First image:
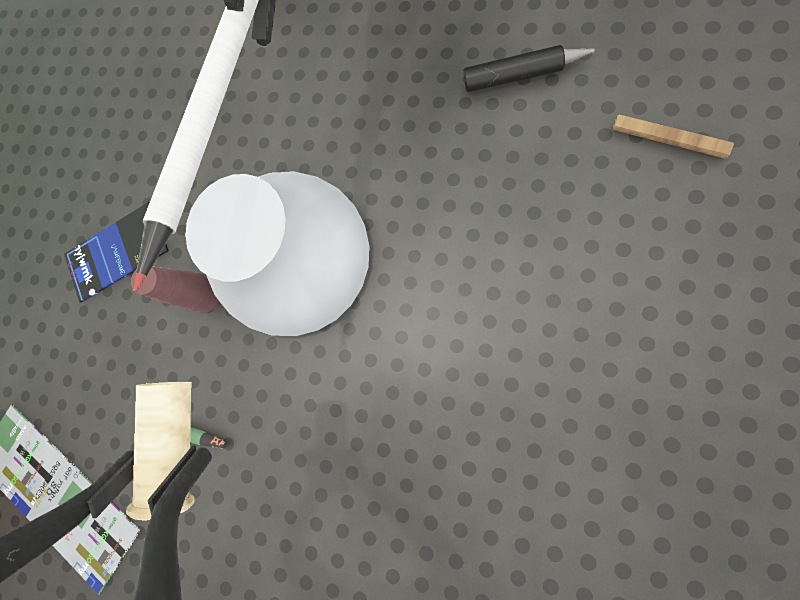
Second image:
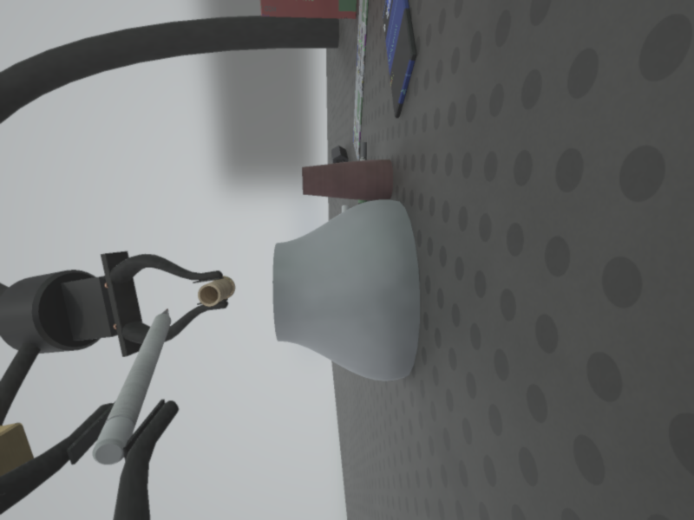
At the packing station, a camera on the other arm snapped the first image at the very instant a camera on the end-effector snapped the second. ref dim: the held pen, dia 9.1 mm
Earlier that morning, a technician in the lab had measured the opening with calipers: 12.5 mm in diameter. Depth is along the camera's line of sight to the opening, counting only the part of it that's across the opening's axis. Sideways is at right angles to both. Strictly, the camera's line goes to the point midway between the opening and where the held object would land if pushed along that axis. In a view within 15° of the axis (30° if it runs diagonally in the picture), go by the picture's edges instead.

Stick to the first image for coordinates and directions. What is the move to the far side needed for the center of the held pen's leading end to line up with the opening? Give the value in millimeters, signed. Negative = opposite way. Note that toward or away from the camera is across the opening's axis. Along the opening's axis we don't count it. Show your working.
The first image: leading end at (135, 291), opening at (164, 383)
The second image: leading end at (167, 309), opening at (209, 295)
Let g be the gap along the axis, d the offset away from the first image's camera, and s the offset to the right in the first image
s ≈ -8.4 mm
In the first image it looks 26.5 mm out along the axis: 1.0 g + 0.06 d = 26.5
In the second image it looks 25.1 mm out along the axis: 0.32 g - 0.92 d - 0.23 s = 25.1
Solving: g = 27.4 mm, d = -15.6 mm
Answer: 15.6
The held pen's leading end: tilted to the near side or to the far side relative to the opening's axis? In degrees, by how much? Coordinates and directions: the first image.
Near side, 5°
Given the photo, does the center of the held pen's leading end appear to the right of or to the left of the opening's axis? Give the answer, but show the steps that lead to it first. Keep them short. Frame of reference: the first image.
Leading end at (135, 291), opening at (164, 383)
Gap along the axis ≈ 27.4 mm
Pushed straight in, it lands at (132, 388)
Its miss has a component of 32.3 px left
Scale that way ≈ 3.83 px/mm
Offset = 32.3 / 3.83 = 8.4 mm
Answer: Left
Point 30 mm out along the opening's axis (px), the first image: (166, 290)
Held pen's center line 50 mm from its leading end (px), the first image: (189, 146)
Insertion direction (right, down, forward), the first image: [0.03, 0.99, -0.11]
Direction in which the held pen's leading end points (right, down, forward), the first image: [-0.17, 0.94, -0.31]
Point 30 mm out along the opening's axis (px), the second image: (194, 302)
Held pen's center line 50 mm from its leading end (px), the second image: (154, 342)
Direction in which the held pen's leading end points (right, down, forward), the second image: [-0.29, -0.21, 0.93]
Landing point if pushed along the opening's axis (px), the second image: (183, 301)
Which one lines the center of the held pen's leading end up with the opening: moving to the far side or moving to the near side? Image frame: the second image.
Near side
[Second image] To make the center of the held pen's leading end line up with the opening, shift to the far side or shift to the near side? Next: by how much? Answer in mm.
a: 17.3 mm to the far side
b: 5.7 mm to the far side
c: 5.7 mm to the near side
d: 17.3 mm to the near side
d
